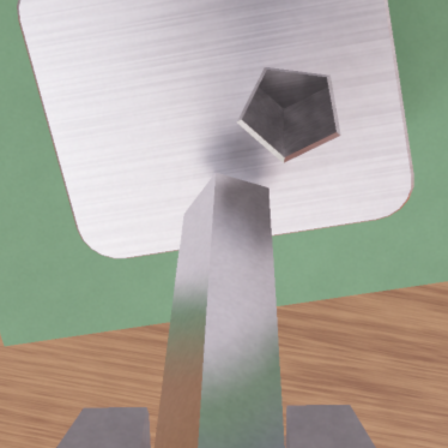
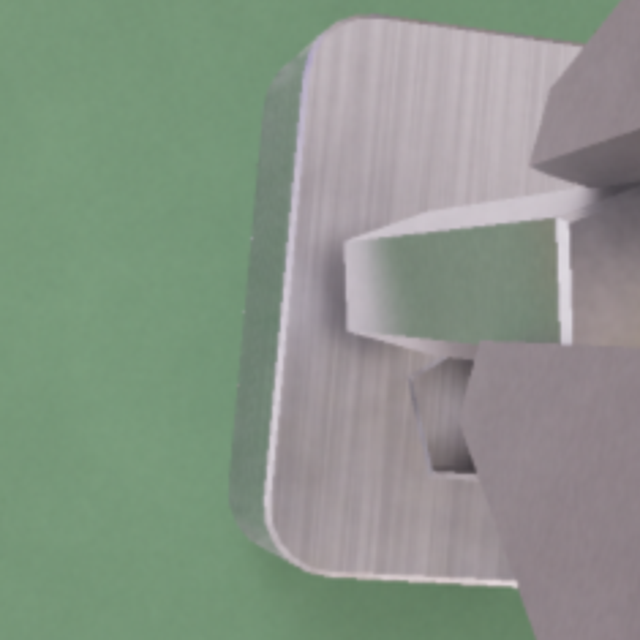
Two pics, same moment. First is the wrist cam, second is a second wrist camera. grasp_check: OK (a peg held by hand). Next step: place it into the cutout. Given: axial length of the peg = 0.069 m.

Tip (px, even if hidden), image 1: [231, 211]
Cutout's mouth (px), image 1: [291, 113]
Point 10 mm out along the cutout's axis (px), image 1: [292, 141]
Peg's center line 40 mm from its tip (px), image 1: [226, 397]
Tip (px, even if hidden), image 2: [405, 284]
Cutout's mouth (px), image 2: [485, 410]
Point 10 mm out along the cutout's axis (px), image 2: [512, 412]
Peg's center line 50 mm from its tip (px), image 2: [560, 282]
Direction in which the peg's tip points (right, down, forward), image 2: [-0.32, 0.00, 0.95]
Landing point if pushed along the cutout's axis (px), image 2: [387, 287]
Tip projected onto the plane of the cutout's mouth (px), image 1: [233, 186]

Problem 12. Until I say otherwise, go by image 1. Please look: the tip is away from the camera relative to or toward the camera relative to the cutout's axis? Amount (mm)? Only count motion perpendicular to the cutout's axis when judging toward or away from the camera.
Away, 12.8 mm

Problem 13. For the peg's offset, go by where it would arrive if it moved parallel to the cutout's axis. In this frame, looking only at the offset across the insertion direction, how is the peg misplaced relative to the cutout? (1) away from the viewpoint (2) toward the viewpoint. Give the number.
1

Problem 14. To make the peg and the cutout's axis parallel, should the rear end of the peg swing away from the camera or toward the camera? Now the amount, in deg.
Away, 1 deg

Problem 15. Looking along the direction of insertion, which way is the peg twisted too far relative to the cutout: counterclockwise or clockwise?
clockwise

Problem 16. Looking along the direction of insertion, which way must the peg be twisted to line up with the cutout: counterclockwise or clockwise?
counterclockwise

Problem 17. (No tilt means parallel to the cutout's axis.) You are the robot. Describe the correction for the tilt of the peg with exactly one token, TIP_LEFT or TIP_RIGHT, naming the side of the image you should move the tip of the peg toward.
TIP_RIGHT

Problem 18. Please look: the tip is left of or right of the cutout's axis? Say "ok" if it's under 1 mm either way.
Left

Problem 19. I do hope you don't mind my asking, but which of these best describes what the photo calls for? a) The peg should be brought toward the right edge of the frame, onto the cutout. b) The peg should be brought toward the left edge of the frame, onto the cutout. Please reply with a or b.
a

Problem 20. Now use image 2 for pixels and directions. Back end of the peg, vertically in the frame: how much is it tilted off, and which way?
2°, down

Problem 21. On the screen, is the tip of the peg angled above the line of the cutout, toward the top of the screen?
Yes
